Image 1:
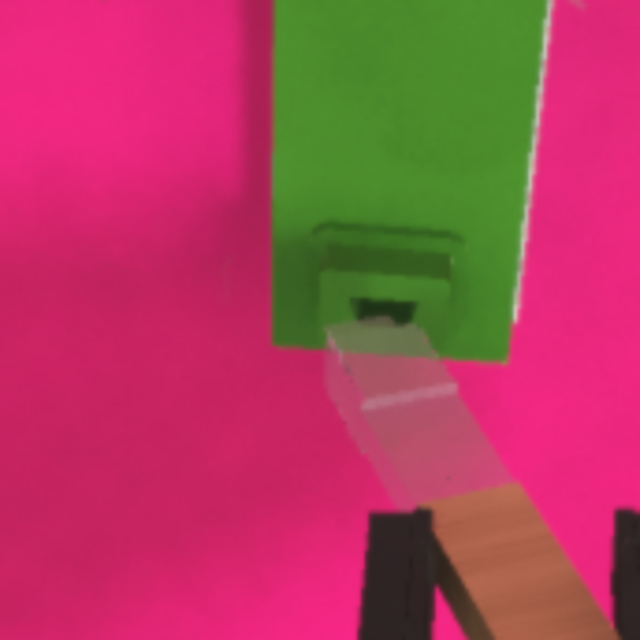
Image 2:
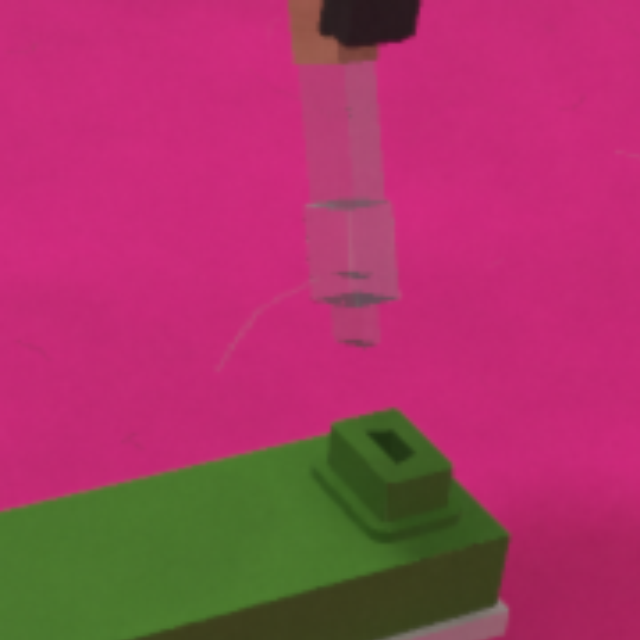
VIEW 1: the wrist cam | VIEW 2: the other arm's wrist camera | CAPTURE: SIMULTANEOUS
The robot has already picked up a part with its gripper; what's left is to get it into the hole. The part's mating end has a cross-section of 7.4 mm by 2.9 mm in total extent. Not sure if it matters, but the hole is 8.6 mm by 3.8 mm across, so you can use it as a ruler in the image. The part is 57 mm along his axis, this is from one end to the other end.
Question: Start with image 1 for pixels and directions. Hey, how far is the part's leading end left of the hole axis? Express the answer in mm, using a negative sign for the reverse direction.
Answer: 2.8
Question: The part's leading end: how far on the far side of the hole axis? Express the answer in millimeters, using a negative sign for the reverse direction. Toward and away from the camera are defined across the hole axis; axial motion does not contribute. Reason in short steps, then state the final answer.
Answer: Image 1: tip at (356, 330), hole at (383, 313)
Image 2: tip at (358, 342), hole at (392, 444)
Let g be the gap along the axis, d the offset away from image 1's camera, and s the offset to the right in image 1
s ≈ -2.8 mm
In image 1 it looks 2.3 mm out along the axis: 0.53 g + 0.85 d + 0.01 s = 2.3
In image 2 it looks 11.8 mm out along the axis: 0.84 g + 0.29 d + 0.45 s = 11.8
Solving: g = 18.6 mm, d = -8.9 mm
Answer: -8.9
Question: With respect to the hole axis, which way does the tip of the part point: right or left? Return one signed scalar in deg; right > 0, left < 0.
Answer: -23
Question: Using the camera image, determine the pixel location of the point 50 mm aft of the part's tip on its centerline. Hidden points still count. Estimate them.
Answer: (539, 634)
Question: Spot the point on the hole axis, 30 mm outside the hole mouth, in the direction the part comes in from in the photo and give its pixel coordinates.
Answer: (367, 461)
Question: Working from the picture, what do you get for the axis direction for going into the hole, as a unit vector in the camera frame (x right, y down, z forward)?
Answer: [0.00, -0.61, 0.79]
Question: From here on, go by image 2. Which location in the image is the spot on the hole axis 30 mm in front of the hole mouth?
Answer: (422, 238)
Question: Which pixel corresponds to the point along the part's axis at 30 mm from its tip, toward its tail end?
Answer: (337, 87)
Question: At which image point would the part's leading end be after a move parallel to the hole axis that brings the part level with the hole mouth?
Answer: (343, 468)
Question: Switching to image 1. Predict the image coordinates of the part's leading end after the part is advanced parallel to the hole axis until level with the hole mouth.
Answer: (367, 245)
